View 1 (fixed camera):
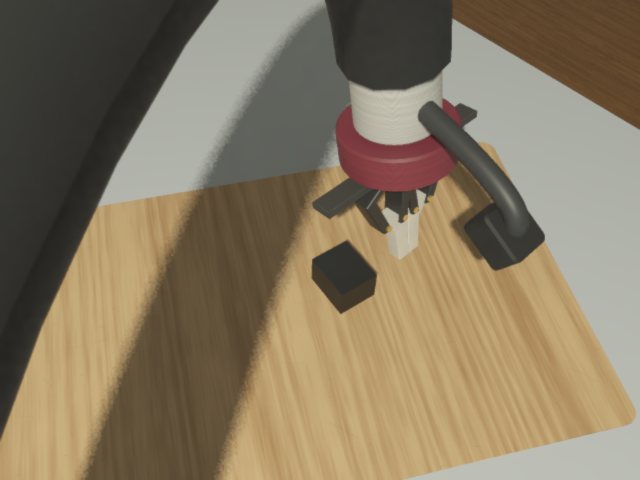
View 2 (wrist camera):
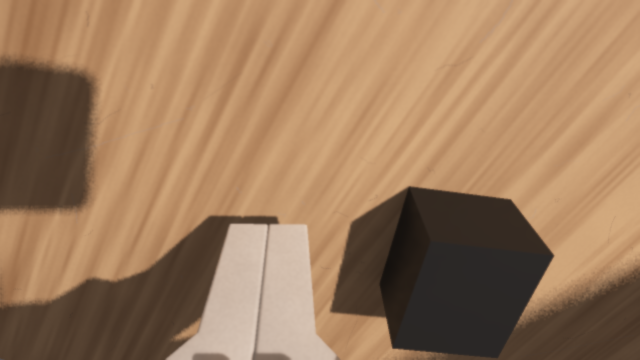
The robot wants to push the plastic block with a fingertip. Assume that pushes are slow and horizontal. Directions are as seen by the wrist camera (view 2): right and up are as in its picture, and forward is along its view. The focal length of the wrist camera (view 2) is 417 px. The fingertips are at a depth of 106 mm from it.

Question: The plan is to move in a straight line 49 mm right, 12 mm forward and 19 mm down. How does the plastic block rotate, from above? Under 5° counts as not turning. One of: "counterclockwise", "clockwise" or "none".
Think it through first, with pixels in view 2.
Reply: The push goes from (269, 239) to (449, 301).
In view 2, it goes mostly right.
The center of mass is at (453, 271).
The push's line passes below the center of mass.
Pushing right, below the center of mass, turns it counterclockwise.
Answer: counterclockwise

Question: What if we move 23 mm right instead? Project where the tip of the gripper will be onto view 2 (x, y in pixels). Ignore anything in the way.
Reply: (358, 239)
